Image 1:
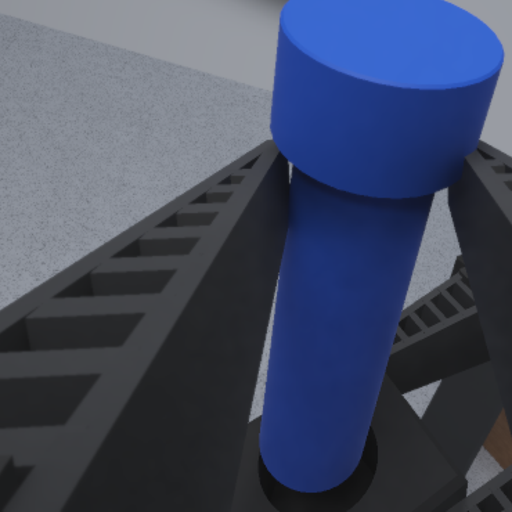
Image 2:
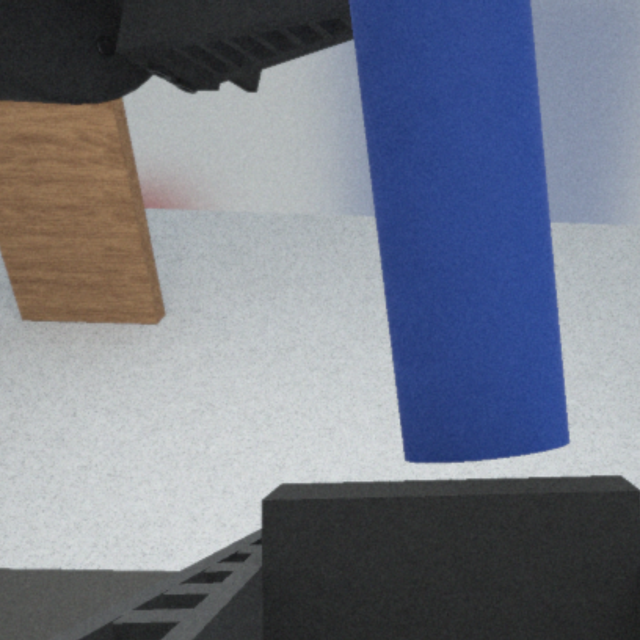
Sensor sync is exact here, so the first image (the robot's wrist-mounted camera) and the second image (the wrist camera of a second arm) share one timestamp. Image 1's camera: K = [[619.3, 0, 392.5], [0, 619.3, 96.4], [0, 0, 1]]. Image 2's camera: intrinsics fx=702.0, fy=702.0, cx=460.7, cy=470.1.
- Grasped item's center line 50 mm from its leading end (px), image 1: (335, 320)
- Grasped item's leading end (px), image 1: (312, 436)
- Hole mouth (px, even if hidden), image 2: (472, 482)
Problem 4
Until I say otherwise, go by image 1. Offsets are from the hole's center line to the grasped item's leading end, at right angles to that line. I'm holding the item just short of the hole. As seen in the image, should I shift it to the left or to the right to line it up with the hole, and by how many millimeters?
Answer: To the right, 1.0 mm
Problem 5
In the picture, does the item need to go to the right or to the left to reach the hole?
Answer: It needs to go to the right.
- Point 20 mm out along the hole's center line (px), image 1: (313, 416)
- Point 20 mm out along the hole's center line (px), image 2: (469, 370)
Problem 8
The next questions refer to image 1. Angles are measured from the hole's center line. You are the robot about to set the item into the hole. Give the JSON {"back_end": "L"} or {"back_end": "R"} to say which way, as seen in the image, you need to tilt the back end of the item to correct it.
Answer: {"back_end": "L"}
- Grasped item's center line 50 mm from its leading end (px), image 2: (456, 157)
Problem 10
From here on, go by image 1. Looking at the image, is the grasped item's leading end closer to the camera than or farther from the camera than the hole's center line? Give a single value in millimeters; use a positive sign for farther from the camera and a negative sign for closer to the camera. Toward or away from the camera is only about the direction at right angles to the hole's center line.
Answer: 2.5
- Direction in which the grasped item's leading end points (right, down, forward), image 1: [-0.18, 0.84, 0.51]
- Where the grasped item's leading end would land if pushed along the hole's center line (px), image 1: (313, 447)
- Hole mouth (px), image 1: (318, 455)
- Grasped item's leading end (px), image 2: (486, 450)
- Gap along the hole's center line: 5.6 mm
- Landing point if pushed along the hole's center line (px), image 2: (487, 481)
